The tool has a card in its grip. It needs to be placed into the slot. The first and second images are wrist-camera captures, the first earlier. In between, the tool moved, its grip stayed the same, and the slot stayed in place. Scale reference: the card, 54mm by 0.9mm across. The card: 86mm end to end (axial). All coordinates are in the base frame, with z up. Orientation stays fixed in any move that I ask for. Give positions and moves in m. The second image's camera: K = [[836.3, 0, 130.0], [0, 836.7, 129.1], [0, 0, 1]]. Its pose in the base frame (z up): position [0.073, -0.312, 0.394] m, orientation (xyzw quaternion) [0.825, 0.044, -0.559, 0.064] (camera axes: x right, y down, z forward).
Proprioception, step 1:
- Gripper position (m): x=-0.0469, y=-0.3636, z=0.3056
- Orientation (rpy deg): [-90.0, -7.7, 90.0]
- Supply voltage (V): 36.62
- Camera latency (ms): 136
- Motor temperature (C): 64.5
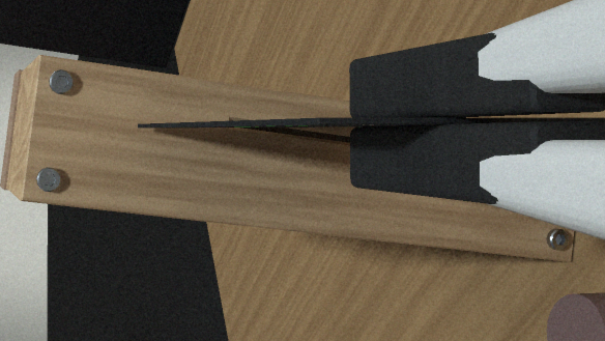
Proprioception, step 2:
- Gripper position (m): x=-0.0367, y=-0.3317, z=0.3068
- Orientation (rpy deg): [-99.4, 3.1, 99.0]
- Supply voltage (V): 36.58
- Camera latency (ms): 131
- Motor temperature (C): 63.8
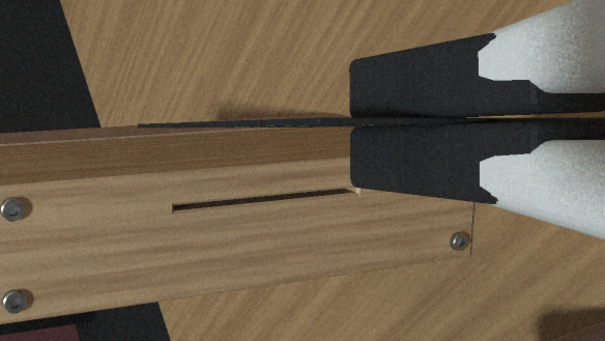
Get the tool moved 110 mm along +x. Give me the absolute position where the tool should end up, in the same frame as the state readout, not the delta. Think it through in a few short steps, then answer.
Now at x=-0.0367, y=-0.3317, z=0.3068
Move by x=0.1100, y=0.0000, z=0.0000
x: -0.0367 + 0.1100 = 0.0733
y: -0.3317 + 0.0000 = -0.3317
z: 0.3068 + 0.0000 = 0.3068
Answer: x=0.0733, y=-0.3317, z=0.3068
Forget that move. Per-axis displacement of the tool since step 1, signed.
x=0.0102, y=0.0319, z=0.0012
